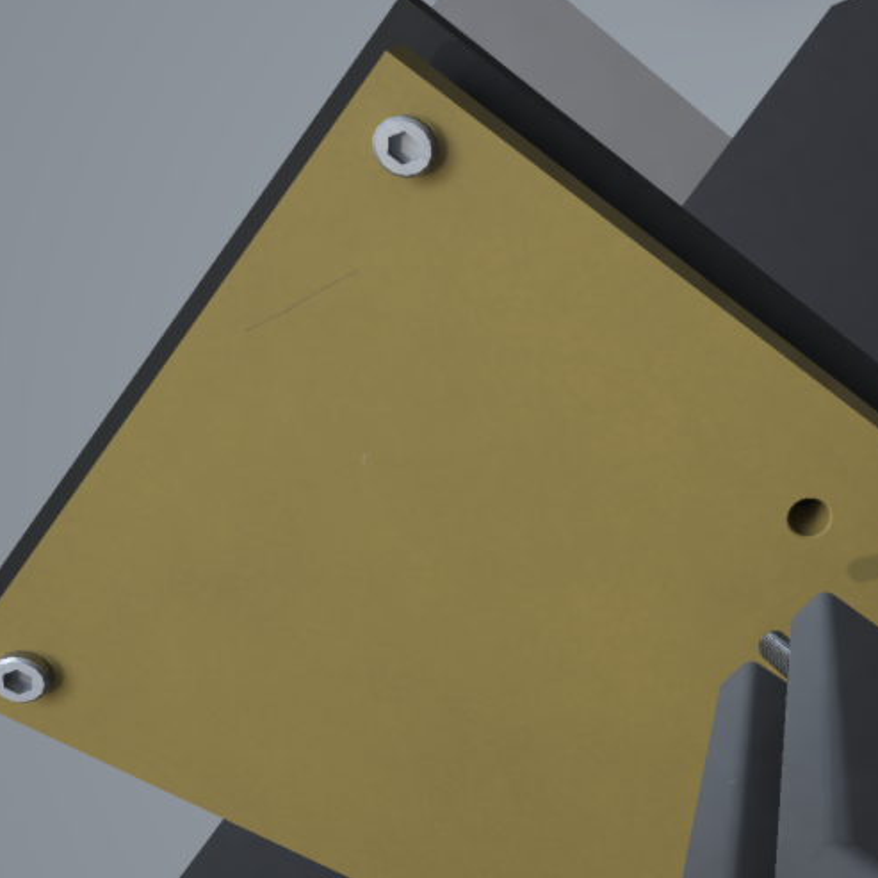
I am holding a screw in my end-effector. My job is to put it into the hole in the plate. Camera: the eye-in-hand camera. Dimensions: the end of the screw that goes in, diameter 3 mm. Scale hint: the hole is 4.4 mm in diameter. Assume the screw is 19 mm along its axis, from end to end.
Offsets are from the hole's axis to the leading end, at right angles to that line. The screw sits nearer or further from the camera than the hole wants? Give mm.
Further, 5 mm.
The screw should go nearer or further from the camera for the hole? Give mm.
Nearer, 5 mm.
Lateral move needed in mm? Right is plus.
6 mm
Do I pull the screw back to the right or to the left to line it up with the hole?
right
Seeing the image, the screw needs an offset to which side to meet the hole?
The right
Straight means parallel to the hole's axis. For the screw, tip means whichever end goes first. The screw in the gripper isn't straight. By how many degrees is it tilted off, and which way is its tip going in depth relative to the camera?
8°, tip away from the camera
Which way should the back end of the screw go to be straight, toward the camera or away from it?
Away from the camera, by 8°.
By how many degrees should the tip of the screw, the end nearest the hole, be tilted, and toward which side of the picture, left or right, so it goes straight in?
18° to the right
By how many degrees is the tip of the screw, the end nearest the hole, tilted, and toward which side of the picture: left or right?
18° to the left
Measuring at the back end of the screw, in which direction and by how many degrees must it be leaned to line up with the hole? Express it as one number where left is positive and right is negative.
+18°
